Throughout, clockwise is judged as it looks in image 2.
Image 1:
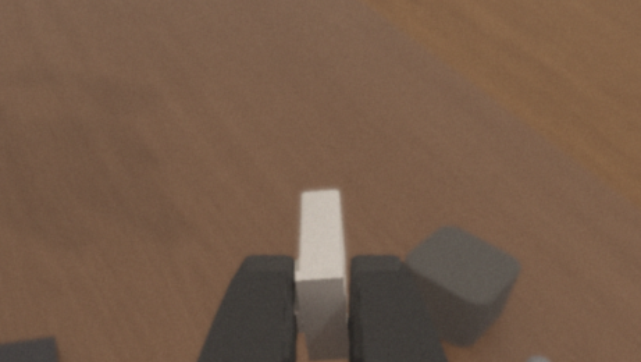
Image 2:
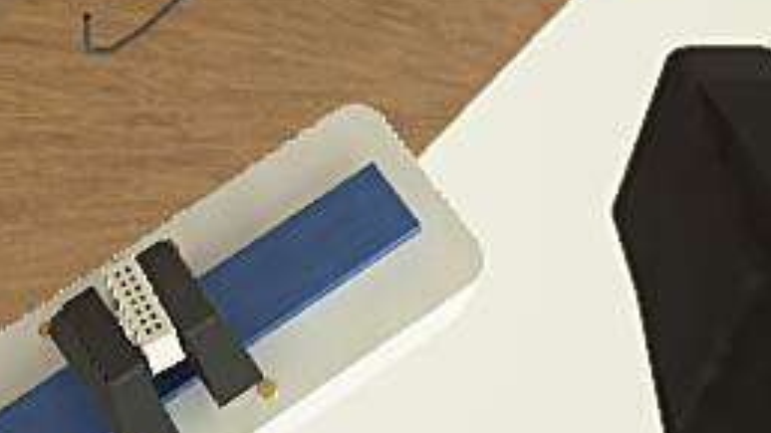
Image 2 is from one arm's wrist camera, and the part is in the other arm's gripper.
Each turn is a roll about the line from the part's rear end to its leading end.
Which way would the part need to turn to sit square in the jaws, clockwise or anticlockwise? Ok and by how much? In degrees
Anticlockwise, 5°

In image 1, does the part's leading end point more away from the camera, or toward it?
Away
